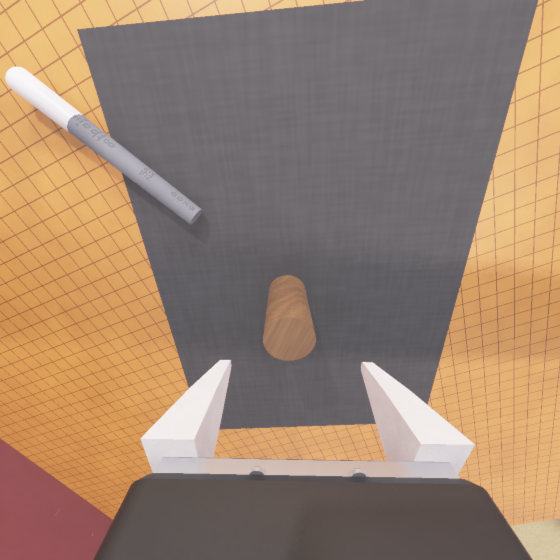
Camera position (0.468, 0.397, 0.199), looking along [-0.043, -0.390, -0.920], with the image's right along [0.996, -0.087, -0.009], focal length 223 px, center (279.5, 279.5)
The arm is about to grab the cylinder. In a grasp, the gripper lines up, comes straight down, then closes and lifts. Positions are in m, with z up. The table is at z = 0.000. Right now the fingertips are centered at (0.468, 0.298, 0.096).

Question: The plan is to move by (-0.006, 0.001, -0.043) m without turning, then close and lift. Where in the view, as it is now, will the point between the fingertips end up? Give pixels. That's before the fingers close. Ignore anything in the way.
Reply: (285, 322)

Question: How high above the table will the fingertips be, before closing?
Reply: 0.053 m

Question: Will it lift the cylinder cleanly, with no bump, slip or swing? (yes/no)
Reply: yes

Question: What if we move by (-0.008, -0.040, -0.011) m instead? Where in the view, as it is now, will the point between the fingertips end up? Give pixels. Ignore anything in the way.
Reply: (286, 395)

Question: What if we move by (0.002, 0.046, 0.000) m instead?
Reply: (295, 295)
